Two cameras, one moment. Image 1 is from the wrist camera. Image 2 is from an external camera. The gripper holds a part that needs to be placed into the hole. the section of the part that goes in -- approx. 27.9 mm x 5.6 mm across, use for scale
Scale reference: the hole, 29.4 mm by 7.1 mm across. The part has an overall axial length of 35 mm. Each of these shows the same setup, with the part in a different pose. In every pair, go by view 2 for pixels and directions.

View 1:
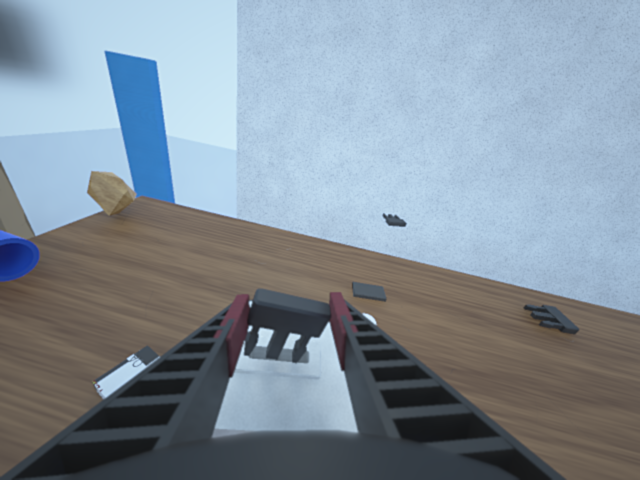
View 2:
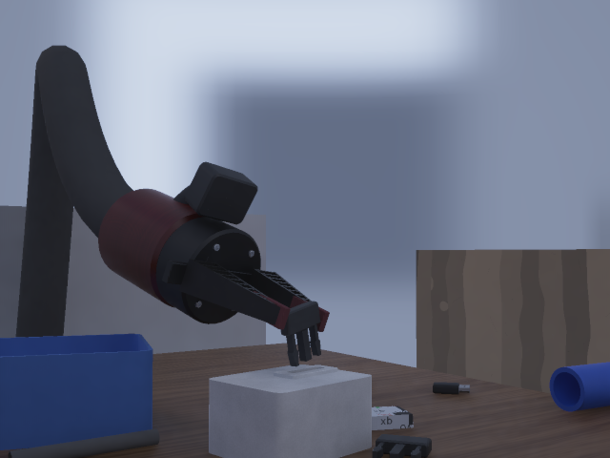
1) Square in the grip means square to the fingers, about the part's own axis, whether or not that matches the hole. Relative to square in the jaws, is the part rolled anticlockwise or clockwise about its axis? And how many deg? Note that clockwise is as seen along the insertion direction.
0°

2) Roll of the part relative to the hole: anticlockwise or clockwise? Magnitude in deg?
Anticlockwise, 4°

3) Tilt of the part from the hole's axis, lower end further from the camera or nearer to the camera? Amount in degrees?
Further, 8°

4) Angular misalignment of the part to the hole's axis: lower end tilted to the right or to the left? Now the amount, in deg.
Right, 8°

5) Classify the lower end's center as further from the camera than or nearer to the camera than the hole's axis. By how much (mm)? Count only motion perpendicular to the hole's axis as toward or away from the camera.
Further, 5 mm
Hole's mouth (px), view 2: [306, 369]

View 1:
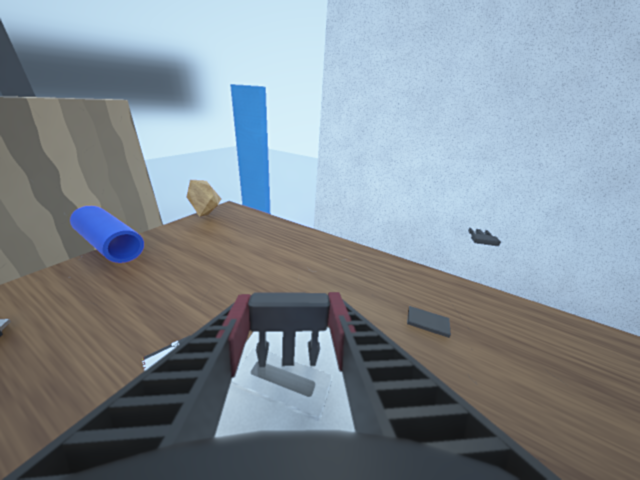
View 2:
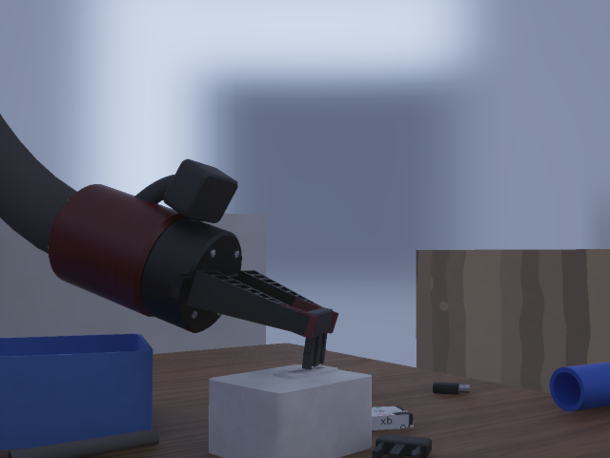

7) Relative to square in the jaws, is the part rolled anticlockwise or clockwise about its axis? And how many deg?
0°

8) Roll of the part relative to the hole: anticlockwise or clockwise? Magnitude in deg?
Anticlockwise, 23°

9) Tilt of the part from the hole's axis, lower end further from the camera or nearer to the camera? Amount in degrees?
Further, 4°

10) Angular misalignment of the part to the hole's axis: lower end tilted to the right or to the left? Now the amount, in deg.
Left, 7°

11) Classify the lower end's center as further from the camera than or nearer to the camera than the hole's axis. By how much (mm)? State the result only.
Nearer, 4 mm
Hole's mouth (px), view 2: [306, 369]
